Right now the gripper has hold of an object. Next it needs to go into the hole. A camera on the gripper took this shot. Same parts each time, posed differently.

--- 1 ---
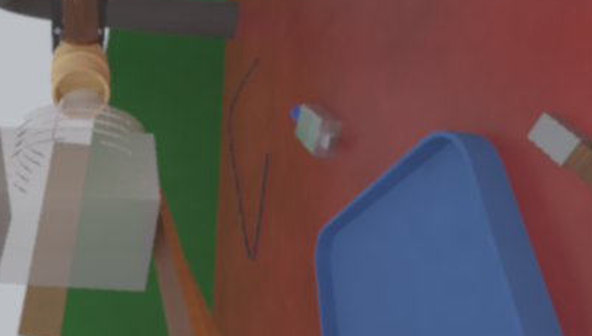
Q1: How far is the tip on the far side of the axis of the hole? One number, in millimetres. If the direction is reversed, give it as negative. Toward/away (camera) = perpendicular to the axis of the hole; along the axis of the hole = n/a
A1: -5.7
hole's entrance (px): [80, 95]

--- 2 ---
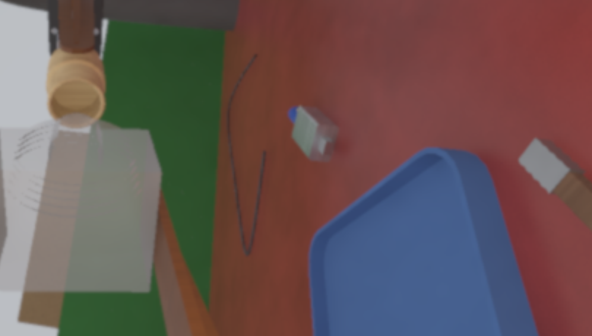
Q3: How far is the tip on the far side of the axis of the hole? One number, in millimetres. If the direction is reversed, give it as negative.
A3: 2.5
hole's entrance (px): [76, 104]

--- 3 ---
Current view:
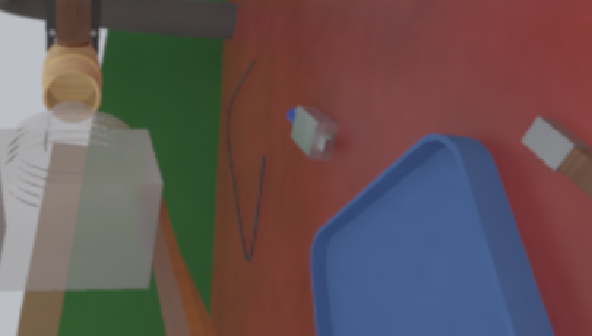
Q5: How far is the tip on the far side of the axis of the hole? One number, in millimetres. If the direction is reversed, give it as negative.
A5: 0.3
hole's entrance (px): [72, 97]

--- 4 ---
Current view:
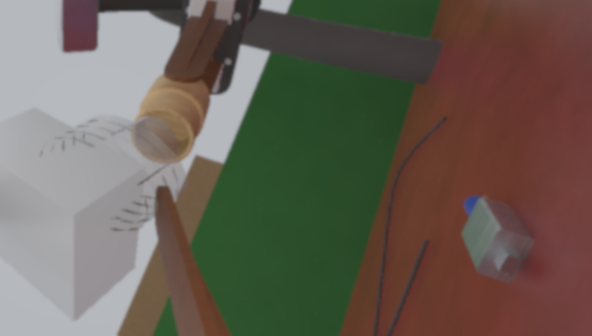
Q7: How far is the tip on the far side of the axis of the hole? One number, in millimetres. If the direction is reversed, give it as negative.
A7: -5.0
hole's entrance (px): [161, 137]

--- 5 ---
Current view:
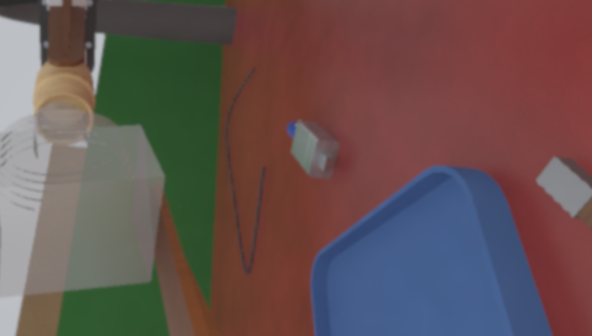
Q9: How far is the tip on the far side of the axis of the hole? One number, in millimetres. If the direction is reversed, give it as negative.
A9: -4.5
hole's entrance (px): [63, 120]

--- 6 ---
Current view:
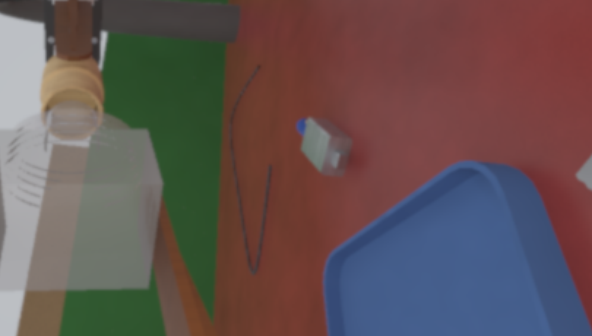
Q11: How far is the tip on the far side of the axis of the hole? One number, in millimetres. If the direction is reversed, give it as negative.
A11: 0.0
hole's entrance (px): [72, 115]

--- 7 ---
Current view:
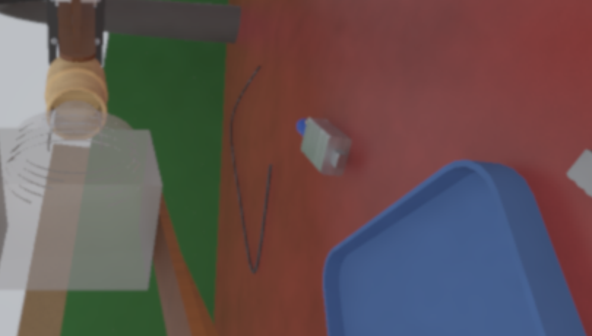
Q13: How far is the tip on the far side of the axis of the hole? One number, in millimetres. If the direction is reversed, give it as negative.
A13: -2.2
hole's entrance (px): [76, 115]

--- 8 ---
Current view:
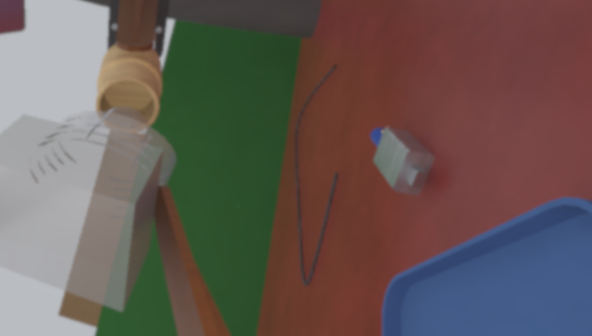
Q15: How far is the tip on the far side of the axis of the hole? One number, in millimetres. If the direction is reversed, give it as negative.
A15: 5.6
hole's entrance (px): [127, 107]
